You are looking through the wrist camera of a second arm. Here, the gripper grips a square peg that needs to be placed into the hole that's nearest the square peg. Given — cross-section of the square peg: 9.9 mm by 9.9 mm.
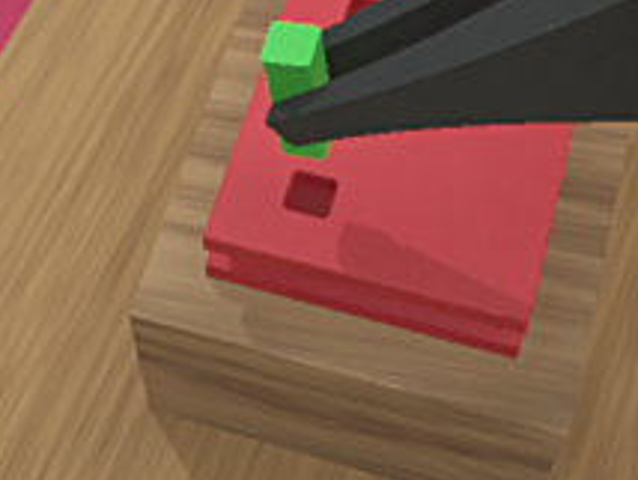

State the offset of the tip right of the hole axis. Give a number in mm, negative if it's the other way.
-0.9

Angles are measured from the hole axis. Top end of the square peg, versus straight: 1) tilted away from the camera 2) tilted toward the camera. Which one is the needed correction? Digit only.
2

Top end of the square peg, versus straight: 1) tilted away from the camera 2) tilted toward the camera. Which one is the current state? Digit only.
1
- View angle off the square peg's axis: 35°
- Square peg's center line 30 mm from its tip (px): (291, 50)

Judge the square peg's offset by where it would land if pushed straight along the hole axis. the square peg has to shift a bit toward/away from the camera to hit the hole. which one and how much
toward, 3.1 mm

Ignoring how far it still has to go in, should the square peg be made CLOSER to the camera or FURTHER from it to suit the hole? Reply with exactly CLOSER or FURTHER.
CLOSER
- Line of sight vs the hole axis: 29°
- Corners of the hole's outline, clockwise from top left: (294, 168), (339, 180), (327, 219), (282, 207)
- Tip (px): (308, 137)
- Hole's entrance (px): (310, 193)
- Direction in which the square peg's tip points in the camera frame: [0.16, 0.55, 0.82]
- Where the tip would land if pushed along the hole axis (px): (307, 181)

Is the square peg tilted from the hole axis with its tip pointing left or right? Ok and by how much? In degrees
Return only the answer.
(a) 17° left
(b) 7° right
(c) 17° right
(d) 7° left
b

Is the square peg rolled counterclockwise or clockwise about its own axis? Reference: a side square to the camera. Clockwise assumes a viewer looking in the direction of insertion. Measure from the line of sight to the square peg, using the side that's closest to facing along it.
Clockwise
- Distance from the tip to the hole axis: 3.2 mm
